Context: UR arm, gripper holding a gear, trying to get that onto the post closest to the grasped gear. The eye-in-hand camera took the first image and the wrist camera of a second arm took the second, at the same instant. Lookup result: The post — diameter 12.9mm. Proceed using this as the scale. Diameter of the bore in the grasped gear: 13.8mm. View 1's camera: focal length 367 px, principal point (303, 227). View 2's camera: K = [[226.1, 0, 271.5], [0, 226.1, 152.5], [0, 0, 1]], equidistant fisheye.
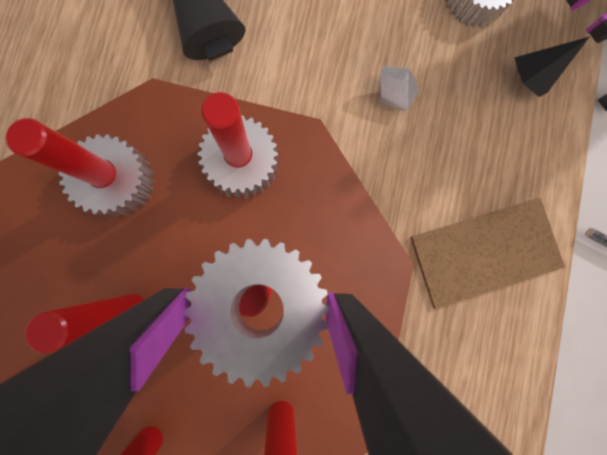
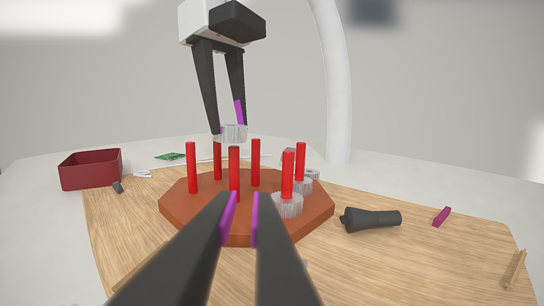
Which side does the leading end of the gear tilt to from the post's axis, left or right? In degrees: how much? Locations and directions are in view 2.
left, 3 degrees
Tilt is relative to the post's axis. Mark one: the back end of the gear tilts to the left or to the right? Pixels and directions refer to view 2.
right
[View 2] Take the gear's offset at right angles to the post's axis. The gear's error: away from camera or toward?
Toward the camera.
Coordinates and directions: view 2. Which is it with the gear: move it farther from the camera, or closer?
Move it farther from the camera, 2.3 mm.
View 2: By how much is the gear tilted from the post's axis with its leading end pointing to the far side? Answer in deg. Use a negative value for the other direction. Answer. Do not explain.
1
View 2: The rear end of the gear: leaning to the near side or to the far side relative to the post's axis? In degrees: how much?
near side, 1 degree
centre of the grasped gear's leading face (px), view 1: (261, 306)
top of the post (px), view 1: (248, 297)
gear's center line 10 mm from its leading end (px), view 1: (259, 308)
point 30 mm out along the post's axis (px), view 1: (237, 309)
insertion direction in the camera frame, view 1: [-0.06, 0.10, 0.99]
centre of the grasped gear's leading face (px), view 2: (229, 140)
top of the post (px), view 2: (233, 146)
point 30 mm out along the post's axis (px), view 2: (233, 119)
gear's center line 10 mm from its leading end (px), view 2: (230, 131)
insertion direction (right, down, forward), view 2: [-0.03, 0.98, 0.21]
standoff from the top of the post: 6.7 mm
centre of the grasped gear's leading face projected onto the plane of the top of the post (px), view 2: (229, 146)
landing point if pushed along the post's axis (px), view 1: (262, 304)
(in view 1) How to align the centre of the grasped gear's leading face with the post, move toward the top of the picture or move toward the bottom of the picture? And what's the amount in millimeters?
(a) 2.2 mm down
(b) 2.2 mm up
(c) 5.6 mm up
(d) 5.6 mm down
b
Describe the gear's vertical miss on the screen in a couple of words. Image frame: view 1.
Too far down
